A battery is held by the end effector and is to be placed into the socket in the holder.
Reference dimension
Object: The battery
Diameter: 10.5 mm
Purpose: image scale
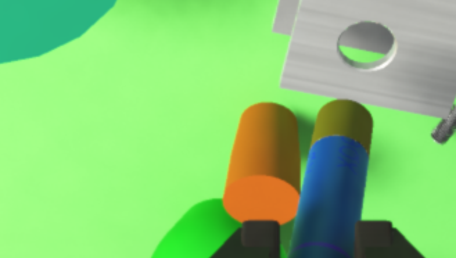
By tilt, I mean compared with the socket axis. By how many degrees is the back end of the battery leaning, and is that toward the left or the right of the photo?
7.3°, toward the left.
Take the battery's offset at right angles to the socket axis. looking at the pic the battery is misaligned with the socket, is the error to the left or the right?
to the left
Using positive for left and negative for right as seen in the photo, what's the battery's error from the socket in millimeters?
+4.9 mm
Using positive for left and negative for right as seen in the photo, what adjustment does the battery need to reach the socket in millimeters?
-4.9 mm
